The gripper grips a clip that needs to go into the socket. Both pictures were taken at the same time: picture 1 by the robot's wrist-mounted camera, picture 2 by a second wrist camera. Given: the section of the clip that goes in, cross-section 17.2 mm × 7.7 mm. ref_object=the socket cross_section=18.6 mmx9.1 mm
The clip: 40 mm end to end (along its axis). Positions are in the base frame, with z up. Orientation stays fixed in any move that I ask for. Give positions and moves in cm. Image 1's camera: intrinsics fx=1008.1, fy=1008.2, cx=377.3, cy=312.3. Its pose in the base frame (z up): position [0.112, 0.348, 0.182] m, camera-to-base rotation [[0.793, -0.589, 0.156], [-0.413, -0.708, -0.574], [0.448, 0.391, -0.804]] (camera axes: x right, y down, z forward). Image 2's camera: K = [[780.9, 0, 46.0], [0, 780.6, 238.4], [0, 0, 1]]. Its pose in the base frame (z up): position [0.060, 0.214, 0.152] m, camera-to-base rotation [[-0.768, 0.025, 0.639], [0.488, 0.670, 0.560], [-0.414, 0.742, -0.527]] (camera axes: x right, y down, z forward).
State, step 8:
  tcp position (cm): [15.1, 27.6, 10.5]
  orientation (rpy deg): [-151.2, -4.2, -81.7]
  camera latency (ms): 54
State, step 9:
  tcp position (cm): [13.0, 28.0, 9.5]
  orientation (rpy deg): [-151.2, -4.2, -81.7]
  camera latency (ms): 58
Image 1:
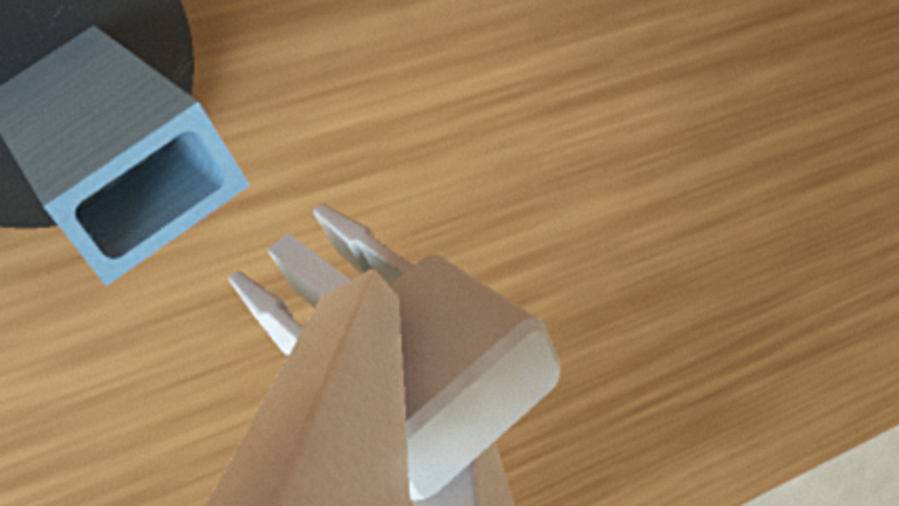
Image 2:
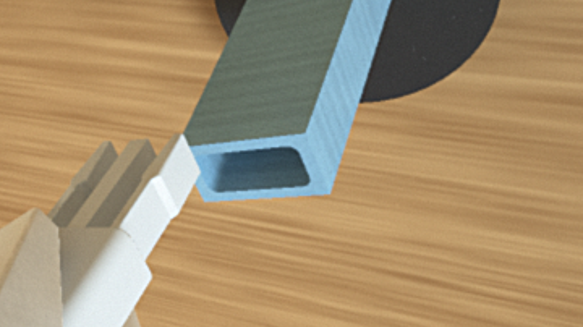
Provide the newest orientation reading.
[-151.2, -4.2, -81.7]

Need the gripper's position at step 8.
[15.1, 27.6, 10.5]

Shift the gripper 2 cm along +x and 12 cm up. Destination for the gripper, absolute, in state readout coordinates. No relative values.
[15.0, 28.0, 21.5]

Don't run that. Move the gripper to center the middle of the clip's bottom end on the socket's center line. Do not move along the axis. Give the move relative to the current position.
[-0.9, 1.4, 0.0]
